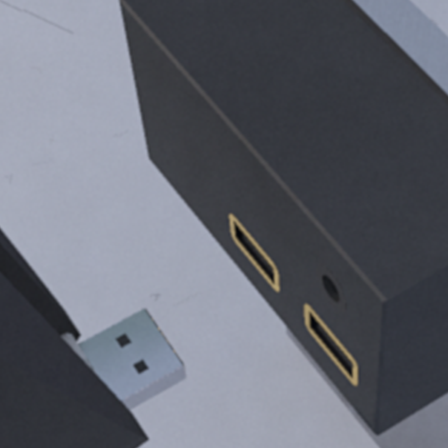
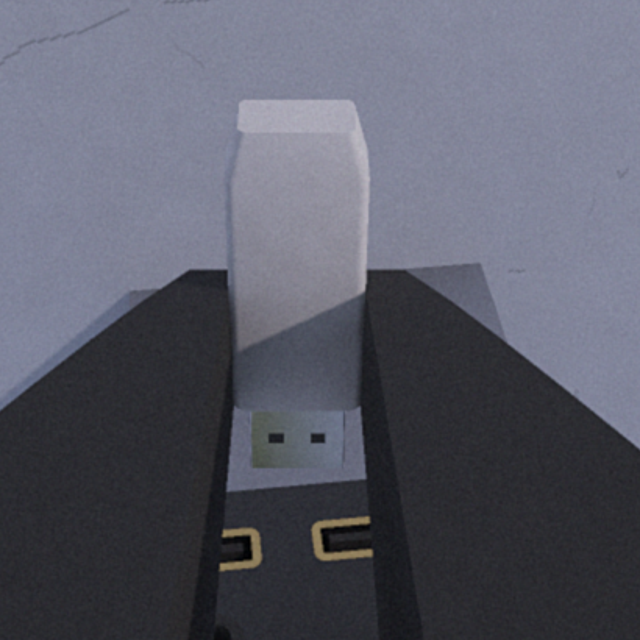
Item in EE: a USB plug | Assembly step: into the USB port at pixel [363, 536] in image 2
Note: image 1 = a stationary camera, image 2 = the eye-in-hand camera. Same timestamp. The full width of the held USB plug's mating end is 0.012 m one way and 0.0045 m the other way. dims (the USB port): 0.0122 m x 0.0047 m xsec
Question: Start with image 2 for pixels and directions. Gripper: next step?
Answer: Tilt the USB plug's tail end 2.4° toward the camera, pivoting on its tip. Turn it 5.7° counterclockwise, as seen from its tail end. Move the USB plug 9.0 mm right and 4.9 mm away from the camera. Then slide it straight in.
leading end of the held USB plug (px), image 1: (166, 342)
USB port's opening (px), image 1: (254, 252)
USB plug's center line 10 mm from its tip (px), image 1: (109, 374)
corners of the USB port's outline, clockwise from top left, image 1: (233, 219), (274, 268), (275, 285), (235, 237)
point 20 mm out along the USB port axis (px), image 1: (149, 309)
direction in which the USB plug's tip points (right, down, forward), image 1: [0.83, -0.50, 0.24]
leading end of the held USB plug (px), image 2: (297, 457)
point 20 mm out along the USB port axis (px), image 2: (365, 440)
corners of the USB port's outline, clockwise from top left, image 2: (319, 528), (403, 520), (408, 546), (323, 554)
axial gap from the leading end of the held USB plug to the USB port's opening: 22.1 mm
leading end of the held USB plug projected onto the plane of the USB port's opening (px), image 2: (300, 564)
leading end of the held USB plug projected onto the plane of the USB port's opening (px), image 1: (285, 276)
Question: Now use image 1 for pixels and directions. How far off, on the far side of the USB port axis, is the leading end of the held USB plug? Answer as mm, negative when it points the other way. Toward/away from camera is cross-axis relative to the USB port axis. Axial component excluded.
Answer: -8.4
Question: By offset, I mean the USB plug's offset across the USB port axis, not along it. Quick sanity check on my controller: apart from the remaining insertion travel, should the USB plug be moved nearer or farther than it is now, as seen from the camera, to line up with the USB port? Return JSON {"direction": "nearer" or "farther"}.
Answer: {"direction": "farther"}
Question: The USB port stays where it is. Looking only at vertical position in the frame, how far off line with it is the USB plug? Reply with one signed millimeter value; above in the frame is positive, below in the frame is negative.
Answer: -5.8 mm
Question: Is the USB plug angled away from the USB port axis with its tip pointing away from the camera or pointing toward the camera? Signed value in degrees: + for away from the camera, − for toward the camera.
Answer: -2.6
